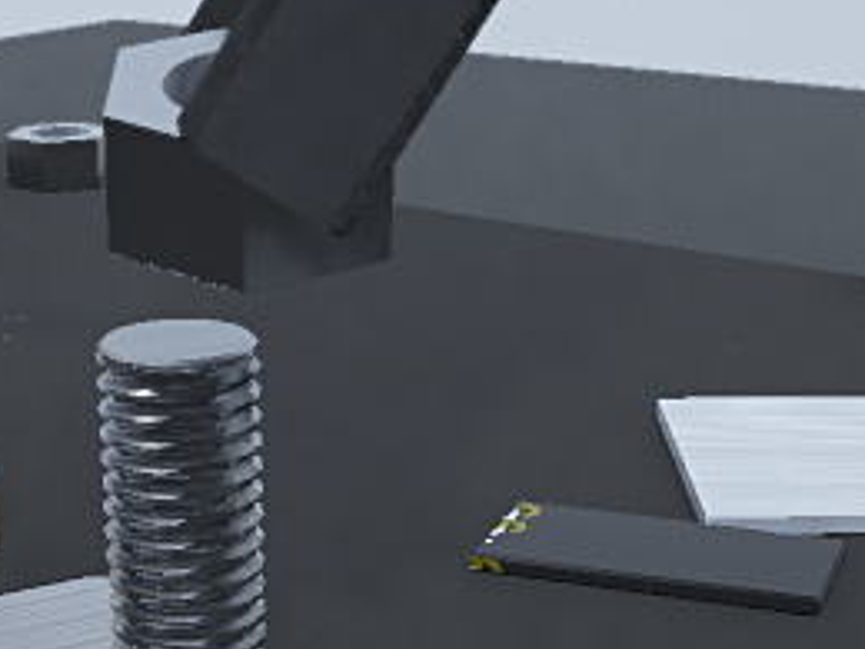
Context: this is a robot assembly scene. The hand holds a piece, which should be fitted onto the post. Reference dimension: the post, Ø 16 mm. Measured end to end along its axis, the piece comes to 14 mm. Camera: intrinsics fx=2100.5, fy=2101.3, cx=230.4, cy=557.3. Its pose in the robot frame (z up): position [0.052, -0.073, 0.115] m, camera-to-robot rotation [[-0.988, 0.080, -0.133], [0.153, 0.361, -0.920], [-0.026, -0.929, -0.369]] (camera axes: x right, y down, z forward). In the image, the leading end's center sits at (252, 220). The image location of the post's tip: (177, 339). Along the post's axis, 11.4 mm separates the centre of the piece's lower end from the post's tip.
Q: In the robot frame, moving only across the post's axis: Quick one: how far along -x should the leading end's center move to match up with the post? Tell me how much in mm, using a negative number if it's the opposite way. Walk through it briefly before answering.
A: Move right ≈ -7.5 mm, along [-0.99, 0.14, 0.00]
Move to the far side ≈ 0.3 mm, along [-0.14, -0.99, 0.00]
x: -7.5 × -0.99 + 0.3 × -0.14 = 7.4 mm
Final answer: -7.4
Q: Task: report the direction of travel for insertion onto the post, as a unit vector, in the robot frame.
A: [0.00, 0.00, -1.00]
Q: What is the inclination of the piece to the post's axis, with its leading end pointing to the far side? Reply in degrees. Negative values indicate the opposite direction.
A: +14
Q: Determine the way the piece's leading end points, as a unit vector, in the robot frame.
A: [-0.02, -0.25, -0.97]
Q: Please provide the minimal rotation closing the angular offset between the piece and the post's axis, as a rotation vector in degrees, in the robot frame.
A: [14, -1, 0]
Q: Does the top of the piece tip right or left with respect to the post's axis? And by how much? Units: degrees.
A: Right, 1°
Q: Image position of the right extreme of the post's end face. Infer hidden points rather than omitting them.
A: (252, 336)
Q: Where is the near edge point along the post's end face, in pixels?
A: (176, 360)
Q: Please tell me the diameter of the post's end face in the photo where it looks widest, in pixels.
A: 151 px
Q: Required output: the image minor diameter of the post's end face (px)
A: 41 px
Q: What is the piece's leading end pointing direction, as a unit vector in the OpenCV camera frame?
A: [0.00, 0.81, 0.59]
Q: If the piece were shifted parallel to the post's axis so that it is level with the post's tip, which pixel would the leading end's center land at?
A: (255, 337)
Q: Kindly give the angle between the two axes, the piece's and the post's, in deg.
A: 14°
